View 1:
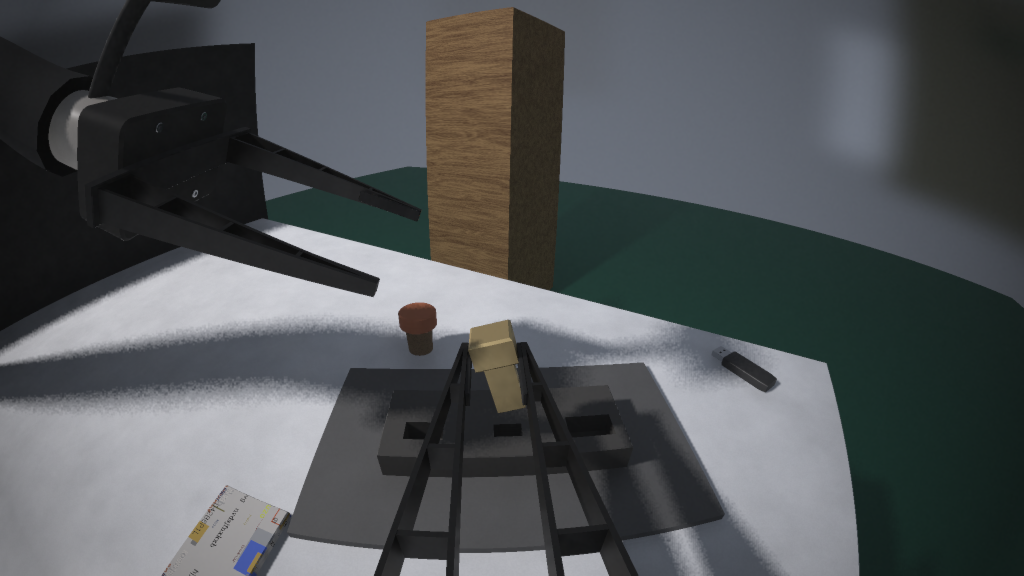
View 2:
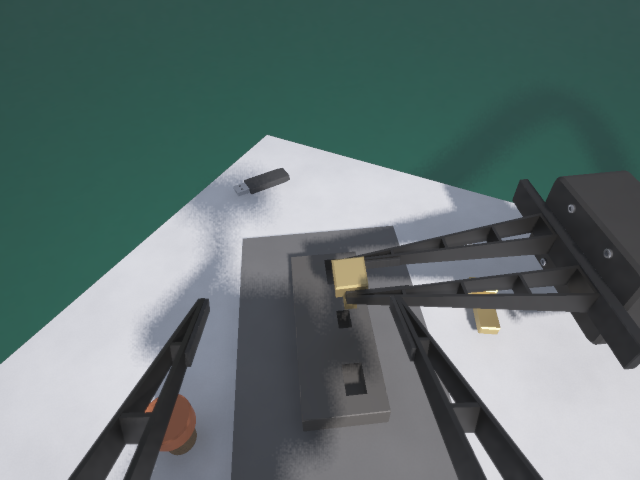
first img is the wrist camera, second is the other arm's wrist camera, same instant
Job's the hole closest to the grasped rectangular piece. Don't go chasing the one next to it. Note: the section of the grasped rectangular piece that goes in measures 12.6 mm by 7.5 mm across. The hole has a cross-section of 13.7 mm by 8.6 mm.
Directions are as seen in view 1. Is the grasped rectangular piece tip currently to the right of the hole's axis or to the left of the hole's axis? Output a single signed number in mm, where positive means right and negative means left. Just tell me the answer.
+1.5
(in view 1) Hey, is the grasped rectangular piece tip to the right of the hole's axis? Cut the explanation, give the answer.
Yes
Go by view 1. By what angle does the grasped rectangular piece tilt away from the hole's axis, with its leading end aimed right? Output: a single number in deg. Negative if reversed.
+14
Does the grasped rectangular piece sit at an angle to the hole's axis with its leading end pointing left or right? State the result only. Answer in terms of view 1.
Right
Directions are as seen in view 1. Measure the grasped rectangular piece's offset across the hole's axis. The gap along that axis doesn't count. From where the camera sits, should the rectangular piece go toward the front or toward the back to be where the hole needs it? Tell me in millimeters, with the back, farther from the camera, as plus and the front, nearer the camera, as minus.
+3.0 mm
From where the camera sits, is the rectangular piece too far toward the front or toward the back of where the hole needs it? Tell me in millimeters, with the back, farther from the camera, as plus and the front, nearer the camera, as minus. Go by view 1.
-3.0 mm
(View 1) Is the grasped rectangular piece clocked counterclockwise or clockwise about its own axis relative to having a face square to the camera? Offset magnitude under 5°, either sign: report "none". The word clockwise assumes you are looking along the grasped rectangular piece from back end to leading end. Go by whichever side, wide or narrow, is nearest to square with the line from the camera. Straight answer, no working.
Clockwise
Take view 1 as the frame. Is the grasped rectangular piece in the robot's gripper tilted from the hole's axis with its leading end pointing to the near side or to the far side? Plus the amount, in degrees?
2° to the near side
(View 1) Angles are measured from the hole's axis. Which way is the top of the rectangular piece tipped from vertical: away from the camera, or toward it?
away
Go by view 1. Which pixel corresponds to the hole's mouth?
[507, 430]
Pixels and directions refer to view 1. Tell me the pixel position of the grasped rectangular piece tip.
[511, 406]
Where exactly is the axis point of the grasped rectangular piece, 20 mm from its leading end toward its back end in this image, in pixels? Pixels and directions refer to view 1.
[501, 371]
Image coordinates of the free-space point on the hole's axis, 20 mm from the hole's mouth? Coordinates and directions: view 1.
[508, 399]
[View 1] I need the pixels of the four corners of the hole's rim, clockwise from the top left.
[493, 424], [521, 423], [522, 435], [494, 436]
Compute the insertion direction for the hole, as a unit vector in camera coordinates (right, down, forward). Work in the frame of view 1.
[-0.02, 0.90, 0.43]
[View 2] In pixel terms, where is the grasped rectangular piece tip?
[349, 299]
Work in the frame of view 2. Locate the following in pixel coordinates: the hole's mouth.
[344, 319]
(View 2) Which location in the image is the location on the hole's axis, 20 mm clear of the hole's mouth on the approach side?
[344, 300]
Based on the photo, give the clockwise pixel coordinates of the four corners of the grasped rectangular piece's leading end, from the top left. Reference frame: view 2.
[343, 292], [352, 291], [355, 307], [345, 308]
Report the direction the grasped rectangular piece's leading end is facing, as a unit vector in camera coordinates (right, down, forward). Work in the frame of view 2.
[0.06, 0.50, 0.86]
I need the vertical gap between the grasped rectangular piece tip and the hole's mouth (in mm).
18.5
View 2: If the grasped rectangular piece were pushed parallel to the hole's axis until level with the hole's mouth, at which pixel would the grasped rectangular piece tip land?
[348, 316]
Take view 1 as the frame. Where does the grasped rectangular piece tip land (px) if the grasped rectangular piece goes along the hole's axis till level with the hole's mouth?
[510, 434]
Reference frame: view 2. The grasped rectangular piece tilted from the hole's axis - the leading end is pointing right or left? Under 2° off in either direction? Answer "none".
none
